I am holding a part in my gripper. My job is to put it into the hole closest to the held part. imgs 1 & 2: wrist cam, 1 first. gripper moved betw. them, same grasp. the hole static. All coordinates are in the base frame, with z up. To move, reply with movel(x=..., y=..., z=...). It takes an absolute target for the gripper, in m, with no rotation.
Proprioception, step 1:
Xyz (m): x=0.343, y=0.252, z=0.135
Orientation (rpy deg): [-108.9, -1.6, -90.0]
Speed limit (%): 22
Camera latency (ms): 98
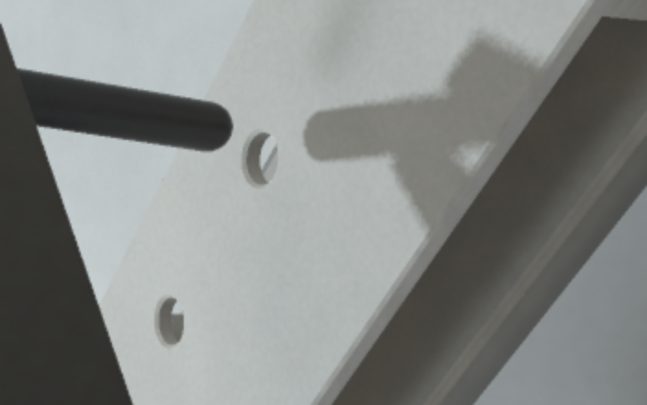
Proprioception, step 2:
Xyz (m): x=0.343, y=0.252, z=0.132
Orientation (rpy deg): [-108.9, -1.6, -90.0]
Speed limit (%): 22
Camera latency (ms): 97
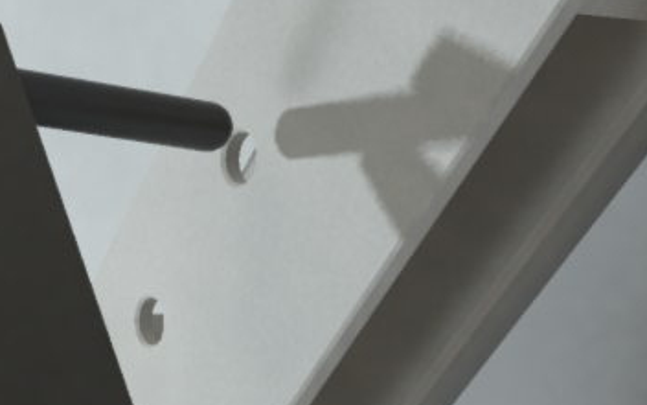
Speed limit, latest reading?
22%
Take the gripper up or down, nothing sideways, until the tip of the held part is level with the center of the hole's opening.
movel(x=0.343, y=0.252, z=0.126)
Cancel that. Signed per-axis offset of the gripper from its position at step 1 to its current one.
x=0.000, y=0.000, z=-0.003
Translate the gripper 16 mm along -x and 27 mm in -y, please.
movel(x=0.327, y=0.225, z=0.132)
